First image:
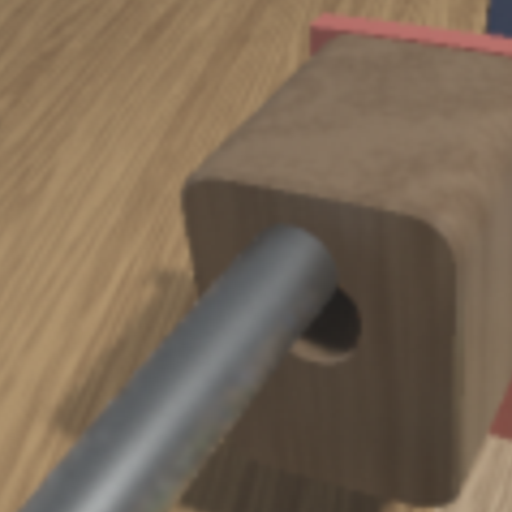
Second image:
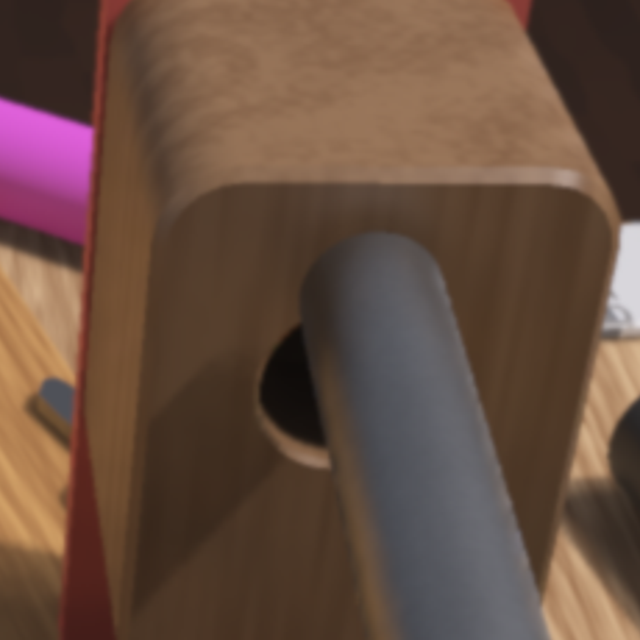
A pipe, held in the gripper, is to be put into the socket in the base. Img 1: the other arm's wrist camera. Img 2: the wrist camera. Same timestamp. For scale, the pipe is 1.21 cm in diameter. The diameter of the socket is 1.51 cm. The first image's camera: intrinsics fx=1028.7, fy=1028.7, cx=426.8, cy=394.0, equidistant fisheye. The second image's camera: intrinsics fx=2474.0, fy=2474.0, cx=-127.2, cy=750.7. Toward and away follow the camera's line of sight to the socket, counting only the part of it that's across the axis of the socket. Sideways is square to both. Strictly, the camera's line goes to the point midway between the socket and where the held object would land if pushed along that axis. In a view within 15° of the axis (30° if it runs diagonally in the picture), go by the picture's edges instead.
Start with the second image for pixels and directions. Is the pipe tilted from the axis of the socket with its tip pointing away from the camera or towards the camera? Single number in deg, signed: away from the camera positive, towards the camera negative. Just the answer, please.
1.0

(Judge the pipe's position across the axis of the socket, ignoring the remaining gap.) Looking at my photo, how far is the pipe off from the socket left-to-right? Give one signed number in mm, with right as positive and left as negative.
+4.3 mm

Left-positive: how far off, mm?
-4.3 mm

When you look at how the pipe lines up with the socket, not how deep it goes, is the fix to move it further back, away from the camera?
Yes

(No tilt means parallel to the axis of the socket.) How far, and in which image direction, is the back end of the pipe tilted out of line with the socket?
2.2° to the left

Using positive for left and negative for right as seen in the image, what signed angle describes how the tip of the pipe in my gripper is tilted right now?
-2.2°

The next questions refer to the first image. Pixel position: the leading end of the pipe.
(294, 265)

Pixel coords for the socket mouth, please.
(307, 315)

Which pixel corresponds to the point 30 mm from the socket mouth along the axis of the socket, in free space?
(198, 474)

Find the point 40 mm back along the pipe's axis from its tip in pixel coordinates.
(112, 489)

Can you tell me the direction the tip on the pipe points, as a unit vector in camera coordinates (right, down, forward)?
[0.38, -0.64, 0.66]

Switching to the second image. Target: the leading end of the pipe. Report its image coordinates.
(370, 297)

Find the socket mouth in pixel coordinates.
(346, 389)

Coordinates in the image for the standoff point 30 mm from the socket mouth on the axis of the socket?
(405, 585)

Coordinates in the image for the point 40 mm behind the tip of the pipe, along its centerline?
(438, 566)

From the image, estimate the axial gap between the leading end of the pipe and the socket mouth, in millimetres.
2.5 mm

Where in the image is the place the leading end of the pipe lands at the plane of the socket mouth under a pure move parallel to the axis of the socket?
(365, 283)

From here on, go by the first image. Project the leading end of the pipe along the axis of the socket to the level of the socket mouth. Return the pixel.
(303, 253)

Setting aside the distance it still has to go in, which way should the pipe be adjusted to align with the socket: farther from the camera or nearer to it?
Farther

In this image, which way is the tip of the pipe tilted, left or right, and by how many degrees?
Right, 2.0 degrees
